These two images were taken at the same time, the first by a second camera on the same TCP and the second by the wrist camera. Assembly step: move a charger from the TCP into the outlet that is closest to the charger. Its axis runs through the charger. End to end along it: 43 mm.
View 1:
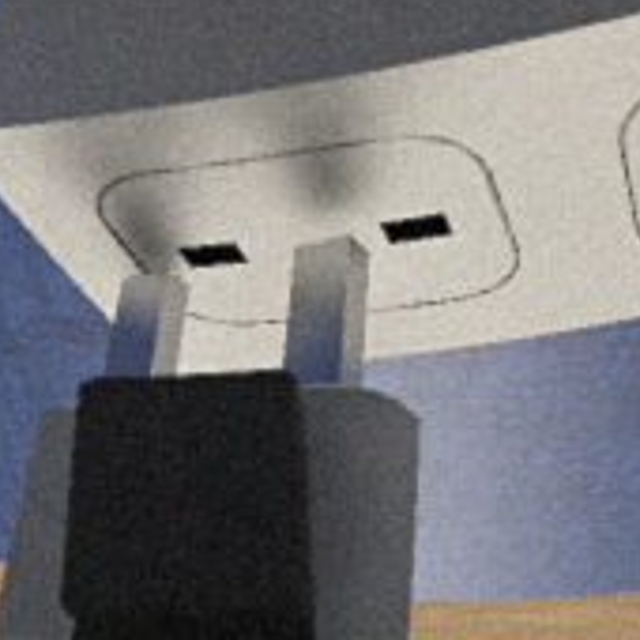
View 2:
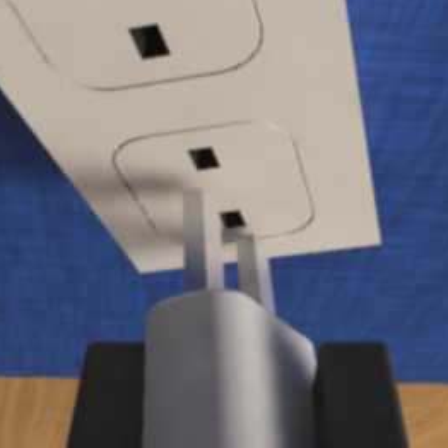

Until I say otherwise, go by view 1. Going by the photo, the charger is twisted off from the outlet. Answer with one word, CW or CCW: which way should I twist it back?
CW
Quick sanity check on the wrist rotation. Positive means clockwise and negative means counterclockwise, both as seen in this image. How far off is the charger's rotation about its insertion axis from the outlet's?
-13°
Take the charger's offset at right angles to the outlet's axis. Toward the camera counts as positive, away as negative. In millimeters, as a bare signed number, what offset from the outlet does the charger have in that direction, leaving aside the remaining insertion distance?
-2.6
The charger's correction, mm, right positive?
7.1 mm
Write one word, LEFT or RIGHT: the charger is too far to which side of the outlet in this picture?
LEFT
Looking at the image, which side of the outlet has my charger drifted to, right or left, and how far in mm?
Left, 7.1 mm
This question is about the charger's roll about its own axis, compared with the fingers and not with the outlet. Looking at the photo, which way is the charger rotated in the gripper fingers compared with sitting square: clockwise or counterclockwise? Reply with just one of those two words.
counterclockwise
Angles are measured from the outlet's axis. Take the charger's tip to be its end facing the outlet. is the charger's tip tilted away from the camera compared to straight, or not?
no
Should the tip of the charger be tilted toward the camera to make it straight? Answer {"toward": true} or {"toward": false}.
{"toward": false}
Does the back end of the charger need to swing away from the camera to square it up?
No
